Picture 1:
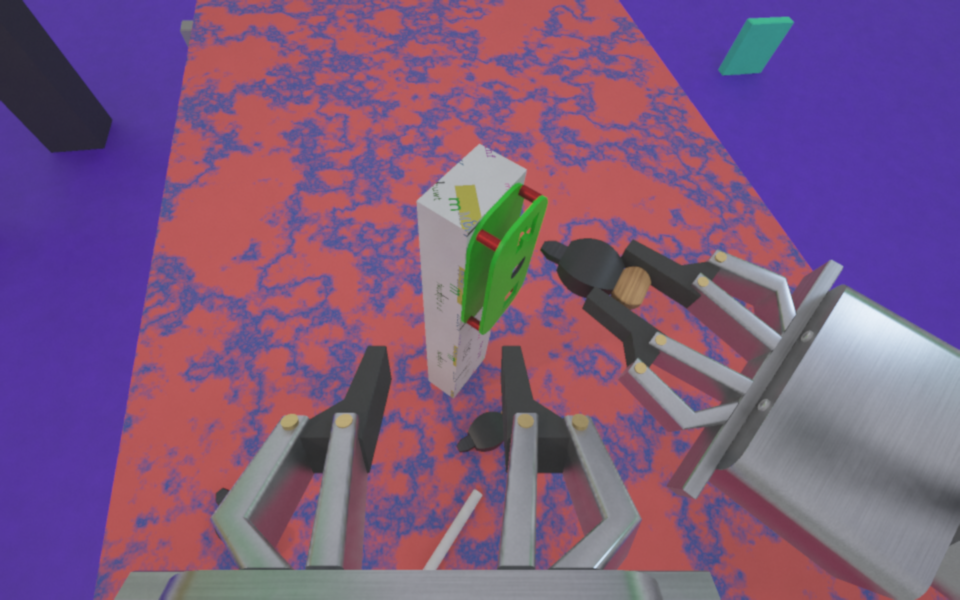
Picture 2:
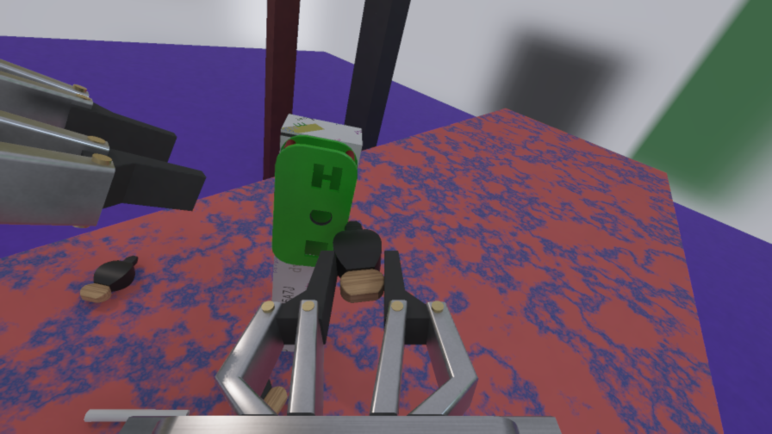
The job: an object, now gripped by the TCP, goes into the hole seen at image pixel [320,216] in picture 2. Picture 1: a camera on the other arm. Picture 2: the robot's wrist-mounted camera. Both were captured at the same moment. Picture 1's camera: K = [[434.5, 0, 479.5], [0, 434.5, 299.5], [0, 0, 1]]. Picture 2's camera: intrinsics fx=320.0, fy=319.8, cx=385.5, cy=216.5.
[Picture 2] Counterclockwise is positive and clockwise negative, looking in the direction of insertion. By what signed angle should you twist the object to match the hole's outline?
-11°
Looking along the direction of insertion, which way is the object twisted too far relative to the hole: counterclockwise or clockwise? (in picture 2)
counterclockwise
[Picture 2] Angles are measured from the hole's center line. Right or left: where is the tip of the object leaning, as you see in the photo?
left
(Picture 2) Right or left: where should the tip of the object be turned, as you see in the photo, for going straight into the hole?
right
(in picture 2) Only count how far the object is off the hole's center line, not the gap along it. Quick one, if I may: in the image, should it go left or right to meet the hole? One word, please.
left
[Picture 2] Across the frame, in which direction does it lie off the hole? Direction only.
right
